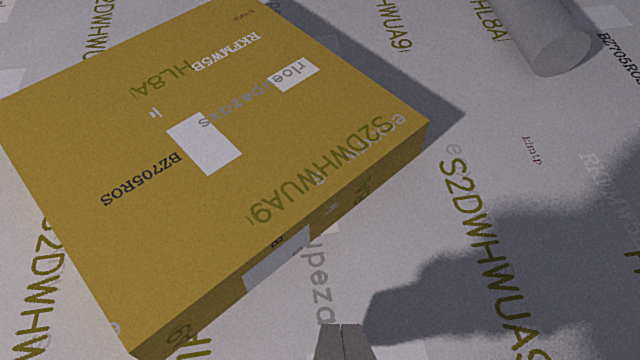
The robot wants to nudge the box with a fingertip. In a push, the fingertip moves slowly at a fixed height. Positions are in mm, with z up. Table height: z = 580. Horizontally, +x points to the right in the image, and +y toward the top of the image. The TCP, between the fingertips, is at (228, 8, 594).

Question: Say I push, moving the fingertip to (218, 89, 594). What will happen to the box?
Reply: It slides, and turns counterclockwise by about 20° (seen from above).

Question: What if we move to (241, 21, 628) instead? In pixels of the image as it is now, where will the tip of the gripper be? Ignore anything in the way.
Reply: (393, 260)

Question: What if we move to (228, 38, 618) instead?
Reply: (340, 222)
